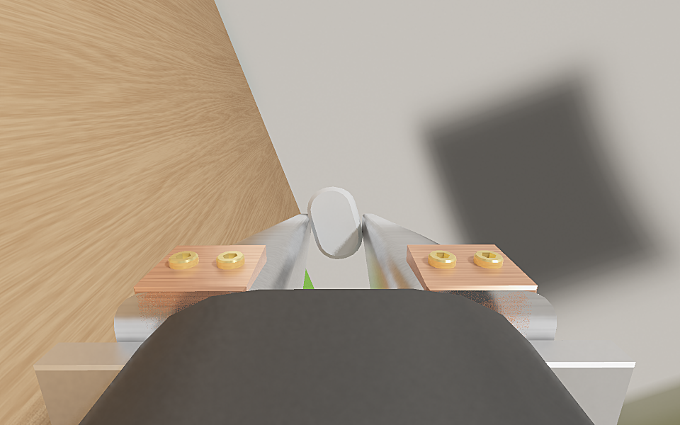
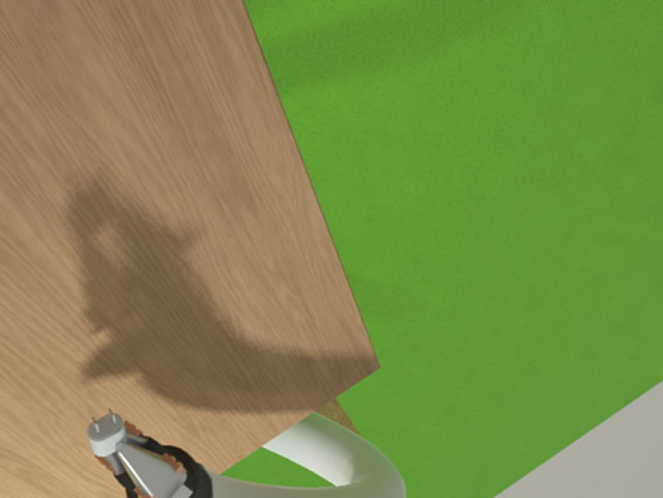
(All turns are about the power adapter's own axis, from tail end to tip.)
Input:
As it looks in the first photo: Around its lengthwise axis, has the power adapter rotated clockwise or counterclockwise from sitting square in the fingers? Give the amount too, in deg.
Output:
16° counterclockwise

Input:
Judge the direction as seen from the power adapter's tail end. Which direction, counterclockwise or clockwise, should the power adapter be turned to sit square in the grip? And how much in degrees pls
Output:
16° clockwise
